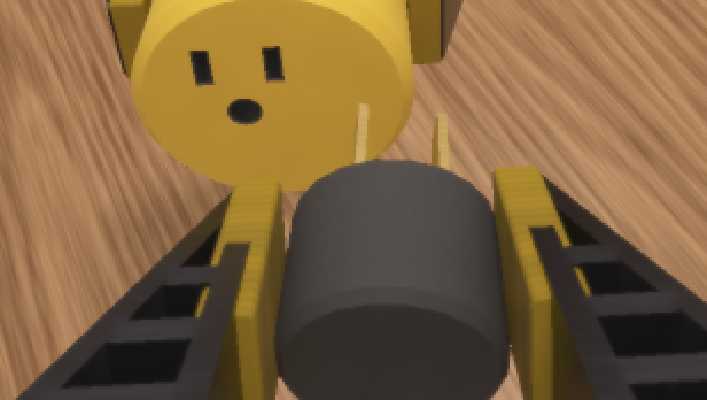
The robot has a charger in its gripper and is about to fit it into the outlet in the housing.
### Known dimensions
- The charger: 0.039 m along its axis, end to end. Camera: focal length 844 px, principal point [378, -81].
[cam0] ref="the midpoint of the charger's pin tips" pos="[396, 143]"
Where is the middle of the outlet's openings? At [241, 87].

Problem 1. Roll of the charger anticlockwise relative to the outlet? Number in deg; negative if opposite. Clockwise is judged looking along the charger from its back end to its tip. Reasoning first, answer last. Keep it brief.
Across its tip, its midline runs from [353, 138] to [438, 148]
Matched to the outlet, that would run from [353, 143] to [438, 143]
So it's rolled about 10° clockwise
Answer: -10
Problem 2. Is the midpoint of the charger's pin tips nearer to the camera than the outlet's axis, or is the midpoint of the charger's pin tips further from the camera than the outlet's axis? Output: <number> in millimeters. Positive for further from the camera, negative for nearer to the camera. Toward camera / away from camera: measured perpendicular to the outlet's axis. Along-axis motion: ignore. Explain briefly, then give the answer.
Tip at [396, 143], outlet at [241, 87]
Gap along the axis ≈ 15.3 mm
Pushed straight in, it lands at [391, 80]
Its miss has a component of 12.1 px nearer to the camera
Scale that way ≈ 4.16 px/mm
Offset = 12.1 / 4.16 = 2.9 mm
Answer: -2.9
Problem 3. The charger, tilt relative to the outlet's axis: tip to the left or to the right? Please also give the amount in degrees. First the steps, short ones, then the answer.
Tip at [396, 143]
30 mm back along its center line: [392, 307]
If it were straight, that would be at [407, 308]
The difference has a component of 14.8 px to the left
At about 7.32 px/mm, that's 14.8 / 7.32 = 2.0 mm
Its back end leans asin(2.0 / 30) = 4° that way, so its tip points to the right
Answer: Right, 4°
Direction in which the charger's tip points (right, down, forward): [0.04, -0.52, 0.85]
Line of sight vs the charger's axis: 46°
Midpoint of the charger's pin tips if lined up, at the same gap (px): [231, 151]
